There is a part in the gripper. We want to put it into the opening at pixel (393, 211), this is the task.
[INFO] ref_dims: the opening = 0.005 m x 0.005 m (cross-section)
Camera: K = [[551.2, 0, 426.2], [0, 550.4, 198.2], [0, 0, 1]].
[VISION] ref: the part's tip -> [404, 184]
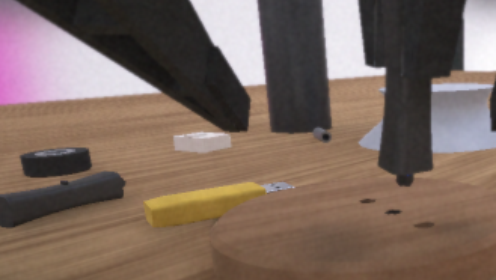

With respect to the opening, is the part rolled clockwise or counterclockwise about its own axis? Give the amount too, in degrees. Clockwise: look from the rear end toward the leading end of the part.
Can't tell exactly from this view: somewhere between 32° clockwise and 10° counterclockwise. A closer look or another angle would help.
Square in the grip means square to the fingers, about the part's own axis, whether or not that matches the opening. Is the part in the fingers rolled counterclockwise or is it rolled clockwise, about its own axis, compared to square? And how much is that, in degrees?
Hard to tell from this view: probably between 36° clockwise and 6° counterclockwise. A closer look or another angle would help.
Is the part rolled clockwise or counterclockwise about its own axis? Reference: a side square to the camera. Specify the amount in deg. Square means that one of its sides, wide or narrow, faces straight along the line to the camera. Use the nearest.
Hard to tell from this view: somewhere between 2° clockwise and 40° counterclockwise. A closer look or another angle would help.
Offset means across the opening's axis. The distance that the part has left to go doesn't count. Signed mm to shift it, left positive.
3.5 mm
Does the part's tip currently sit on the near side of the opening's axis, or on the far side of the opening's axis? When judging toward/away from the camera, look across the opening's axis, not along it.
near side
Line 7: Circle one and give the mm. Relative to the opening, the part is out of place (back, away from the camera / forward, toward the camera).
Forward, toward the camera, 13.0 mm
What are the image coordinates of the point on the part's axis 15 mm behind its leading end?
[406, 129]
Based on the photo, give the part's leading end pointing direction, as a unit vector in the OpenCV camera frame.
[-0.05, 0.92, 0.38]
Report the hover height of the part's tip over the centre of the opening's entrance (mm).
11.1
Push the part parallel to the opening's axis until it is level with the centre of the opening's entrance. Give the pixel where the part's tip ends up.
[406, 224]
